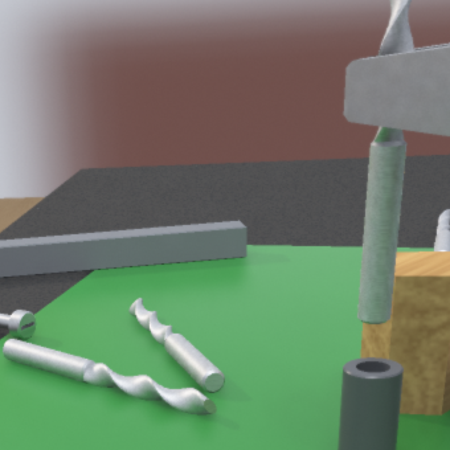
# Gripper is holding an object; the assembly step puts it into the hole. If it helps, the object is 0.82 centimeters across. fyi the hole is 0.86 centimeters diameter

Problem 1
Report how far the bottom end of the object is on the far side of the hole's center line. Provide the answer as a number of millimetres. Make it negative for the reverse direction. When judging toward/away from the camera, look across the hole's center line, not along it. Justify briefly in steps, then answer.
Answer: Lower end at (373, 320), hole at (373, 366)
Gap along the axis ≈ 10.8 mm
Pushed straight in, it lands at (370, 360)
Its miss has a component of 6.5 px away from the camera
Scale that way ≈ 1.31 px/mm
Offset = 6.5 / 1.31 = 5.0 mm
So: 5.0
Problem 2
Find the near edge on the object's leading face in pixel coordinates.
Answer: (373, 324)
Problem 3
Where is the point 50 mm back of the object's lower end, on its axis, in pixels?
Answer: (391, 111)
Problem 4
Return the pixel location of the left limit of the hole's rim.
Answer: (355, 366)
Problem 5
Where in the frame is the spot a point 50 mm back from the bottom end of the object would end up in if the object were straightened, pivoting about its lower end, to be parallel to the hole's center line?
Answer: (389, 111)
